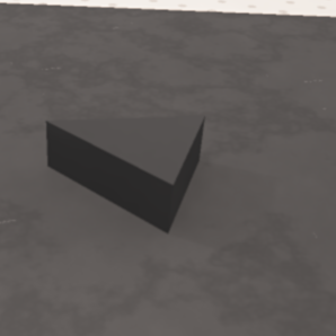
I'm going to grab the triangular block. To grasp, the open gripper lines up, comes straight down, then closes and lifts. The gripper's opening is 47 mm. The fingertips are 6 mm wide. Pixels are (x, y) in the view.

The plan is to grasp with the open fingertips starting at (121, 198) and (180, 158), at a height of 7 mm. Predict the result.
A finger hits the triangular block on the way in.
